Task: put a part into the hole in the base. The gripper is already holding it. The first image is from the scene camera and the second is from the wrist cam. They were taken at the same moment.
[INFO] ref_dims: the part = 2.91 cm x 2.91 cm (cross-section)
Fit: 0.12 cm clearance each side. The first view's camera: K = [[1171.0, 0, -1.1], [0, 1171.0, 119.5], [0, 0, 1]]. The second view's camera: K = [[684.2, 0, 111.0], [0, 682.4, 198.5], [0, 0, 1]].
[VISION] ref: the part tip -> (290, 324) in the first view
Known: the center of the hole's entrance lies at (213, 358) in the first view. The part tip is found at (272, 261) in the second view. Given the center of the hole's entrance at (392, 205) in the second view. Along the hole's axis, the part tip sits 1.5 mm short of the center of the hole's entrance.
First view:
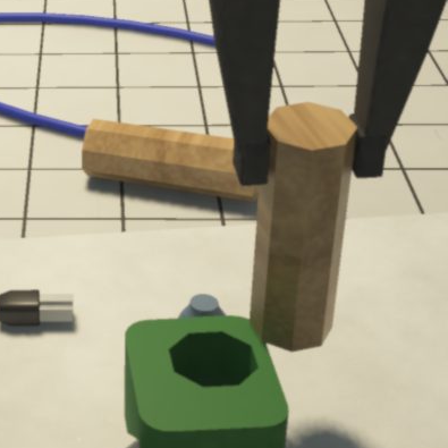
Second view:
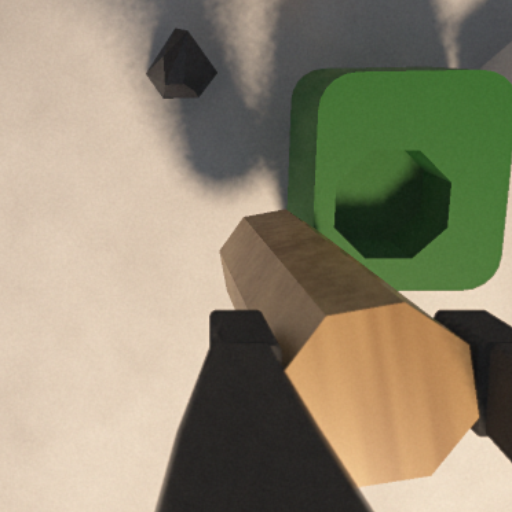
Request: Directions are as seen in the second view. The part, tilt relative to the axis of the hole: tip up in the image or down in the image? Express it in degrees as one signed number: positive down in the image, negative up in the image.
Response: 4
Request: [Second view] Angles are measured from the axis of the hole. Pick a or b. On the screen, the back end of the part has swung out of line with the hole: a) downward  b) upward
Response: b
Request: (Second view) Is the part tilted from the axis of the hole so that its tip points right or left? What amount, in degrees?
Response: Left, 1°
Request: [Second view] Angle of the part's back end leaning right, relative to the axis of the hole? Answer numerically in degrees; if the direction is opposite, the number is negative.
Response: 1
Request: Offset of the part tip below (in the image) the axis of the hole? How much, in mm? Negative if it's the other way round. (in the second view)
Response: 17
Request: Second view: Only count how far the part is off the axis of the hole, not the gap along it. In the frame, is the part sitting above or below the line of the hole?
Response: Below
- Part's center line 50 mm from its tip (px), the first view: (300, 220)
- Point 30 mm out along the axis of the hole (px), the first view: (216, 293)
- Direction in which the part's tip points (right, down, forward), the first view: [0.06, 0.85, 0.53]
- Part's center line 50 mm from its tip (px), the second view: (315, 315)
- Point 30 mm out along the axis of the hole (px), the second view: (433, 233)
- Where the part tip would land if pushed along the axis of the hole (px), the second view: (272, 259)
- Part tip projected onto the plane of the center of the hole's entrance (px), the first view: (290, 327)
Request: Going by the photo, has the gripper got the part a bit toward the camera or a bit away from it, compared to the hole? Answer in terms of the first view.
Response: A bit away from the camera, 24 mm.
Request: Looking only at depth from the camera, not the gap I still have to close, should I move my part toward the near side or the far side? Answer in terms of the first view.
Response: Toward the near side.
